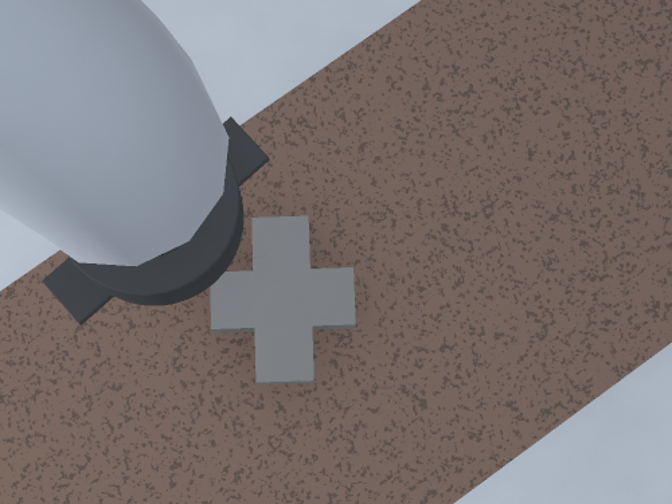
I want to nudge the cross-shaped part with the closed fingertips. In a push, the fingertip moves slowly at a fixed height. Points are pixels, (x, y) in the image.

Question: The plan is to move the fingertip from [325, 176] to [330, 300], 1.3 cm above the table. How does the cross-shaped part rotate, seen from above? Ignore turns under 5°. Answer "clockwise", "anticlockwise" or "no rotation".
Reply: clockwise

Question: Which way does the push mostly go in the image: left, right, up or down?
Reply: down
